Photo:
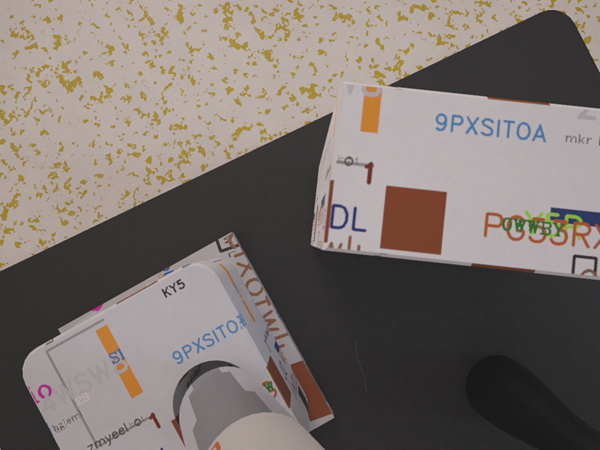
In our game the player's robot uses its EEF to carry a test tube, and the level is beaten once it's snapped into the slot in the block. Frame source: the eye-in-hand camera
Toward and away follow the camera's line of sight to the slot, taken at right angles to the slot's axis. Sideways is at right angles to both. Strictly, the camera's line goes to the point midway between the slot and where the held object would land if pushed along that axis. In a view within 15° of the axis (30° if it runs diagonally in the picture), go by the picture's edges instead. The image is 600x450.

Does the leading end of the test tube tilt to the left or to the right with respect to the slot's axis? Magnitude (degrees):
left, 17°
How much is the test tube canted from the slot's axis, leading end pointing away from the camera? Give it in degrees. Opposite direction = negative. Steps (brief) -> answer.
Leading end at (223, 409)
20 mm back along its center line: (238, 436)
If it were straight, that would be at (209, 441)
The difference has a component of 14.8 px nearer to the camera
At about 4.21 px/mm, that's 14.8 / 4.21 = 3.5 mm
Its tail end leans asin(3.5 / 20) = 10° that way, so its leading end points further from the camera
=> 10
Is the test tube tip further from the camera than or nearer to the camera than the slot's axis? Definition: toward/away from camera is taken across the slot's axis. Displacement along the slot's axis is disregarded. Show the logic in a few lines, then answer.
Leading end at (223, 409), slot at (215, 403)
Gap along the axis ≈ 4.8 mm
Pushed straight in, it lands at (226, 403)
Its miss has a component of 4.7 px nearer to the camera
Scale that way ≈ 3.44 px/mm
Offset = 4.7 / 3.44 = 1.4 mm
=> nearer
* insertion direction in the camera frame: [0.00, 0.03, 1.00]
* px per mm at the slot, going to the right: 3.4
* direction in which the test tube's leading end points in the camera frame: [-0.34, 0.06, 0.94]
